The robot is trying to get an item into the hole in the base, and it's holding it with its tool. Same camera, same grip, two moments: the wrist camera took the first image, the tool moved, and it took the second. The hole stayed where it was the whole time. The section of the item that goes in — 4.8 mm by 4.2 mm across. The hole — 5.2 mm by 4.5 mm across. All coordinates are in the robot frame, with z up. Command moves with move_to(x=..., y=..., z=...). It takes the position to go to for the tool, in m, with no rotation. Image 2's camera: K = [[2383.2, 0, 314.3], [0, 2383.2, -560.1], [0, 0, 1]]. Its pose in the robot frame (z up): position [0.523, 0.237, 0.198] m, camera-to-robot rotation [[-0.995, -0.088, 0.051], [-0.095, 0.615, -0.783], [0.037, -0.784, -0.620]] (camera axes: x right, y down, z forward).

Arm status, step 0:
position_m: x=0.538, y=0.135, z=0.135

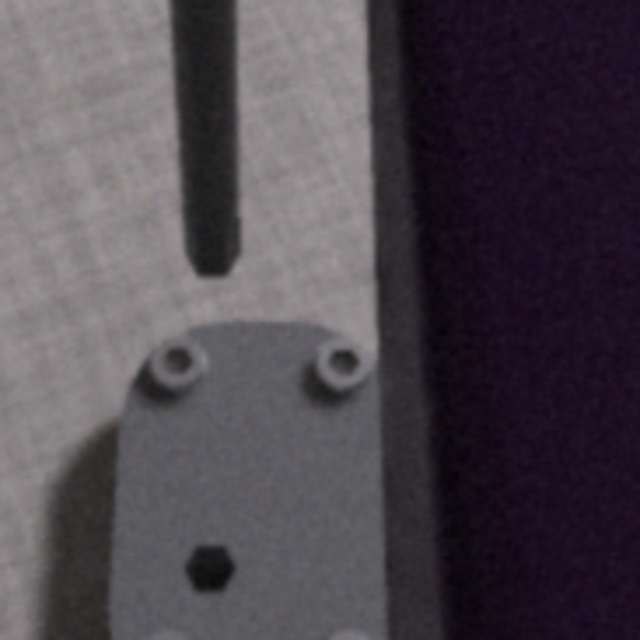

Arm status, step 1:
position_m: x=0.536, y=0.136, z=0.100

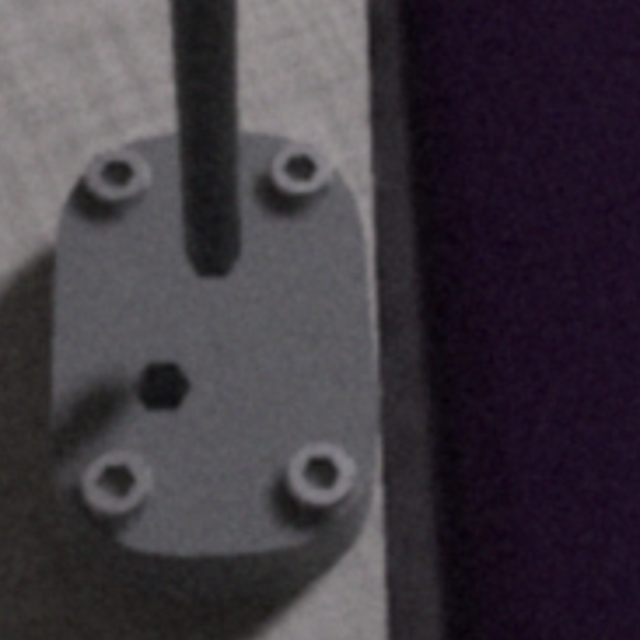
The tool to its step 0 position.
move_to(x=0.538, y=0.135, z=0.135)
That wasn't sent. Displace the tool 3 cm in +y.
move_to(x=0.536, y=0.166, z=0.100)
